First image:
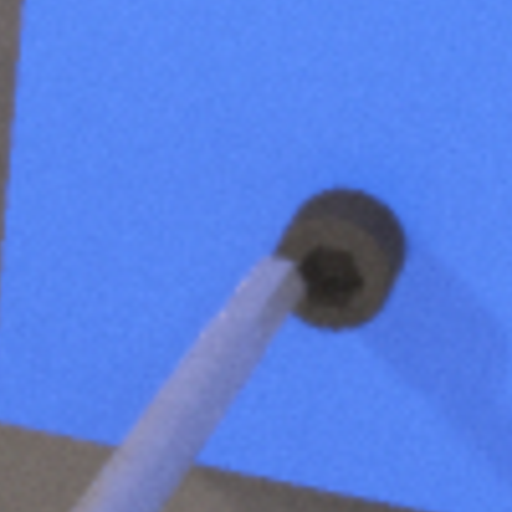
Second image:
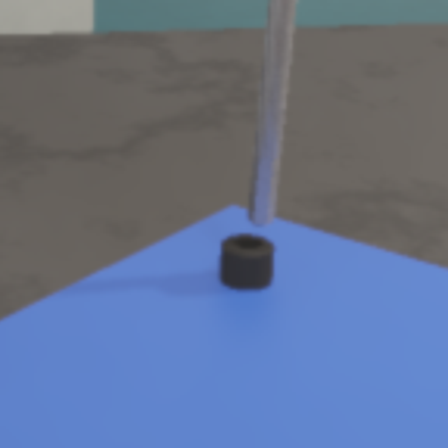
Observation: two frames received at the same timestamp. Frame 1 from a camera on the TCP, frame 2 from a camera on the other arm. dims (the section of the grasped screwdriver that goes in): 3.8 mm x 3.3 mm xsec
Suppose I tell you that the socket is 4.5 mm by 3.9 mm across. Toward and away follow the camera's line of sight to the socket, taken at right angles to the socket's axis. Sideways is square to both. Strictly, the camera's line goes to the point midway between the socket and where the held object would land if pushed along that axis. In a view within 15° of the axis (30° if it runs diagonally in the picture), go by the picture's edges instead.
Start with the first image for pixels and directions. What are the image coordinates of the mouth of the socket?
(329, 277)
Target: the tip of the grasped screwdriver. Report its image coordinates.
(277, 282)
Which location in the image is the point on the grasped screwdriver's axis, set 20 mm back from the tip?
(189, 407)
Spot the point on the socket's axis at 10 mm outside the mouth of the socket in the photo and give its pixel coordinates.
(295, 342)
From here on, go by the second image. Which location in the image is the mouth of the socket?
(247, 243)
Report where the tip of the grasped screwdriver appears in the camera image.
(260, 221)
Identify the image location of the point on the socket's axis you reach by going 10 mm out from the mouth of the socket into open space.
(251, 175)
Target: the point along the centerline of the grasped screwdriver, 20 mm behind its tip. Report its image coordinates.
(273, 86)
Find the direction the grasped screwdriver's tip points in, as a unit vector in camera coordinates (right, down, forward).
[-0.09, 0.97, 0.21]
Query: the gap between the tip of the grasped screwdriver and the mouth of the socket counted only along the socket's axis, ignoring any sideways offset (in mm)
2.4
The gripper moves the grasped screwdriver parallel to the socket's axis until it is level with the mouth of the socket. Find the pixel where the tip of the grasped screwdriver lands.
(259, 237)
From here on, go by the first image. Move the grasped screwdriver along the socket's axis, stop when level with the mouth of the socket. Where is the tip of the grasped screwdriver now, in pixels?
(285, 267)
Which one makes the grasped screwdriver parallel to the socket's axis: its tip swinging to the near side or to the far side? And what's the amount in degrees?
1° to the near side
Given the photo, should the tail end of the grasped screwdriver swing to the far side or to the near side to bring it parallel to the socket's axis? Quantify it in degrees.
1° to the far side
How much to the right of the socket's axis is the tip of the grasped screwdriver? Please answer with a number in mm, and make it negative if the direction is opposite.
-2.7
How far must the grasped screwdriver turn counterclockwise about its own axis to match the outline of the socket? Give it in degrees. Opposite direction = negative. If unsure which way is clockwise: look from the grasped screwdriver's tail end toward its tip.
0
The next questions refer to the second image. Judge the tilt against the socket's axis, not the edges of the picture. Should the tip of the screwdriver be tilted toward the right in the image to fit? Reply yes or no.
yes
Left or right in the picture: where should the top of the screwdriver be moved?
Left
